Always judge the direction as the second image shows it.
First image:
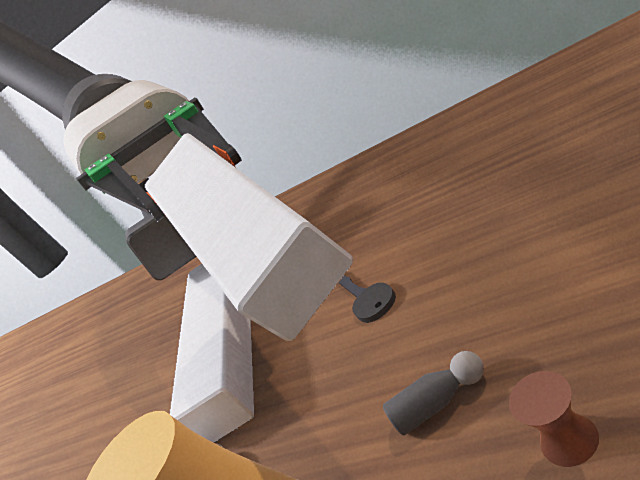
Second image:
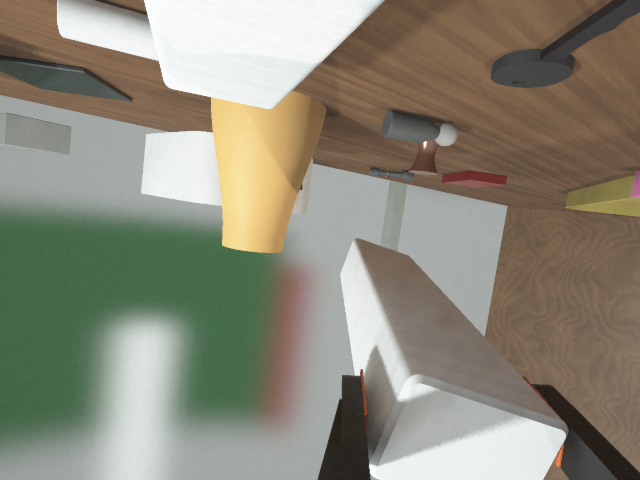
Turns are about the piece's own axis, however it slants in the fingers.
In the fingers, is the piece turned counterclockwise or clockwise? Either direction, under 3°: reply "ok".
Clockwise
